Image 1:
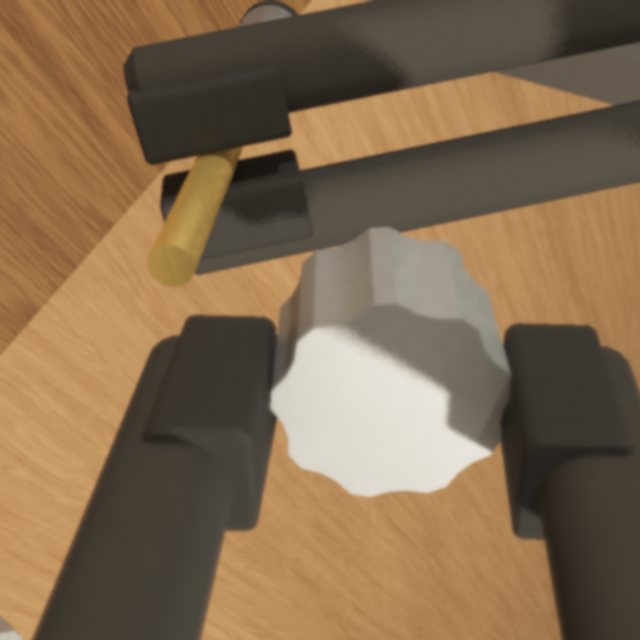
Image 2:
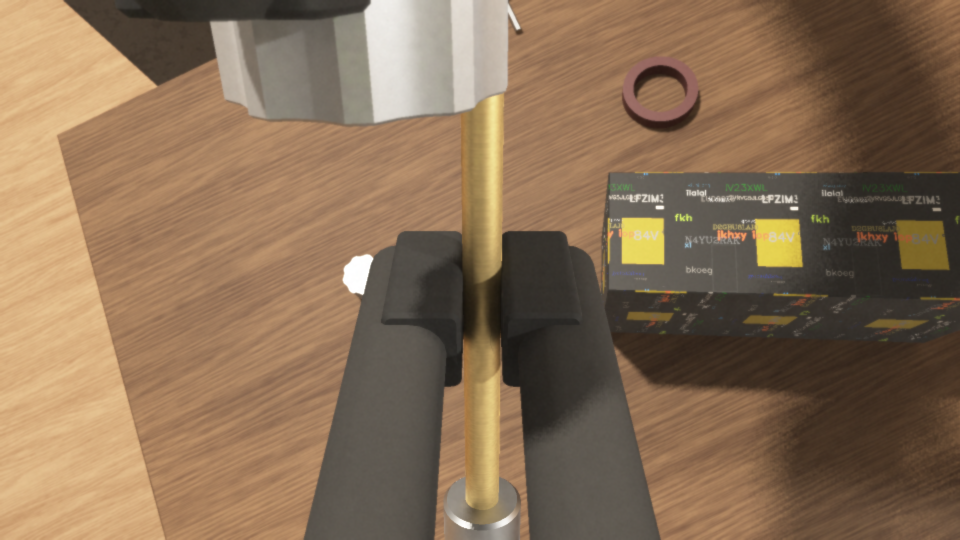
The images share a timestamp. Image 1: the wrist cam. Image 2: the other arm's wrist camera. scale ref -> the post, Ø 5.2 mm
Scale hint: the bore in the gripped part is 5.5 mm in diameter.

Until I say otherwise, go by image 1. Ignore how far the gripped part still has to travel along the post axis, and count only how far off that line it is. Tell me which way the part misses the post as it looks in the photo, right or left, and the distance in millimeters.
Right, 24.2 millimeters
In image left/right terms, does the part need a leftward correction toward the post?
Yes
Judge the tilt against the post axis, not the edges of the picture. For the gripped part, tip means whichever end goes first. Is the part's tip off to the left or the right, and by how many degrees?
The left, 4°
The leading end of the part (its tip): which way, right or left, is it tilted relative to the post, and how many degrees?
Left, 4°
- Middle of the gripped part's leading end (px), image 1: (385, 322)
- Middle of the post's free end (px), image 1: (171, 266)
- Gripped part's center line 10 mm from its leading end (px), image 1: (389, 373)
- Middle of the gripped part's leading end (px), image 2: (370, 89)
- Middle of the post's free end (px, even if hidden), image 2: (482, 66)
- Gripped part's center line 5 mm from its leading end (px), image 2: (364, 28)
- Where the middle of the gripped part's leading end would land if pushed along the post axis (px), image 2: (370, 100)
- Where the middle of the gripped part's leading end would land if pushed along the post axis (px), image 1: (385, 317)
